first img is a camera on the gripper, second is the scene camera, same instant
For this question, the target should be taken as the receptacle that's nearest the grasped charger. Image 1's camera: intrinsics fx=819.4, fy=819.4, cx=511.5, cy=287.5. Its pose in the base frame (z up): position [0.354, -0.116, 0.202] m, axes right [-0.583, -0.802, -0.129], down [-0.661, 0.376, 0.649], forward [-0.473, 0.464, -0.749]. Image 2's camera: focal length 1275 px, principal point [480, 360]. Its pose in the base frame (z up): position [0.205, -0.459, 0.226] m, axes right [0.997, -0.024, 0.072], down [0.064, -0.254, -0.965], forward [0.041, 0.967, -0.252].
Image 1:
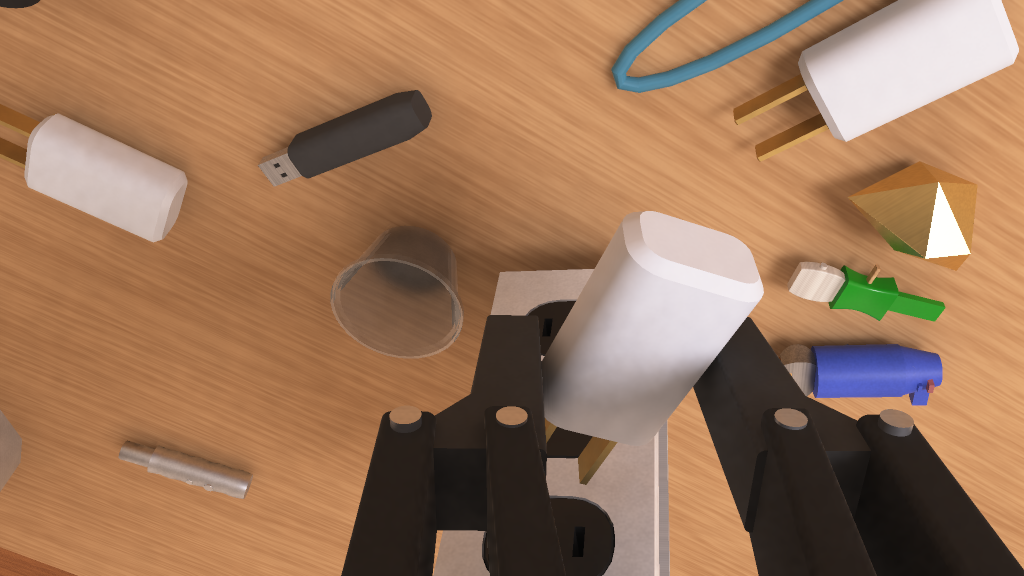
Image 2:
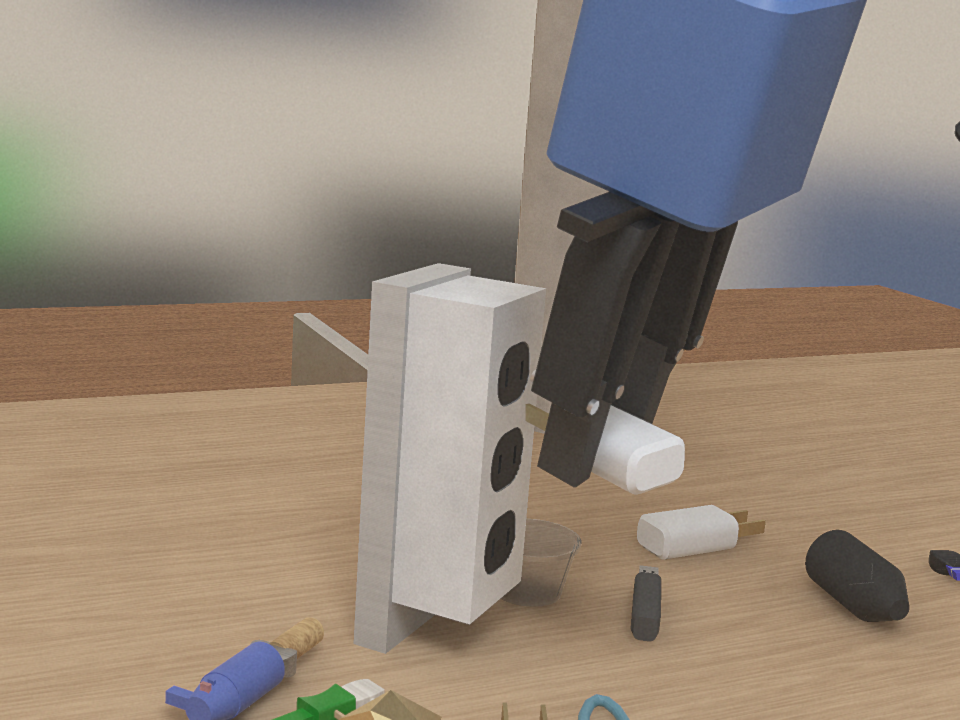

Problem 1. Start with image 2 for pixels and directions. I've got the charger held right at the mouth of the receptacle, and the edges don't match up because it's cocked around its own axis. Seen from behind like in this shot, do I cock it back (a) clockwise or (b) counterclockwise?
a
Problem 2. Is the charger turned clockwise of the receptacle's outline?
No.
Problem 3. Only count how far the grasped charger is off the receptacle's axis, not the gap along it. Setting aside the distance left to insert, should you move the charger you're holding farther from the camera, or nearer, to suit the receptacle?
Nearer
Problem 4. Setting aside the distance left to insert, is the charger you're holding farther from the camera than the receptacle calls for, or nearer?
Farther
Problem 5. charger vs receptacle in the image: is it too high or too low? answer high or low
low
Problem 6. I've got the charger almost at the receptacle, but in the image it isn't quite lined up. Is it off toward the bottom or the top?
bottom
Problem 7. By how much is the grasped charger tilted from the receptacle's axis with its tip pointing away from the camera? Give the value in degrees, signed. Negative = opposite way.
27
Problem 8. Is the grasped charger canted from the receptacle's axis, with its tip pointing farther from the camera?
Yes
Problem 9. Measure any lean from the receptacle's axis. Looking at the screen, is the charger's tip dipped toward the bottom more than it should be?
No
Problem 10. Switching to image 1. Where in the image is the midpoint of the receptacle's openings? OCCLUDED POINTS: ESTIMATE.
[548, 540]
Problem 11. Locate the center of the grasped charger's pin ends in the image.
[552, 465]
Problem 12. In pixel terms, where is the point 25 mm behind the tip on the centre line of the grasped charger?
[603, 389]
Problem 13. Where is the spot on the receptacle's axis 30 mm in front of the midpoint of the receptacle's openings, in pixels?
[528, 447]
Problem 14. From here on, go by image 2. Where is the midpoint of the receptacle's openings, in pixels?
[514, 373]
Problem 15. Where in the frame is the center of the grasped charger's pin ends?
[541, 407]
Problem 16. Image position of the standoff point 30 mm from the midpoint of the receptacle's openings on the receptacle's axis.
[593, 389]
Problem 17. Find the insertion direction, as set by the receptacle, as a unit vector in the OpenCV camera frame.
[-0.90, -0.17, 0.41]
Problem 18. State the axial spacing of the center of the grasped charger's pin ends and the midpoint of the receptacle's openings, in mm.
12
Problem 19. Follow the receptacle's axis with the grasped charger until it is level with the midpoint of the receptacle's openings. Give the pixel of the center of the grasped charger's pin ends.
[510, 401]
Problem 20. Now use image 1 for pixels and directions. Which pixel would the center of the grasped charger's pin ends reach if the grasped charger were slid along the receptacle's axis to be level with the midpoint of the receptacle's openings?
[559, 500]
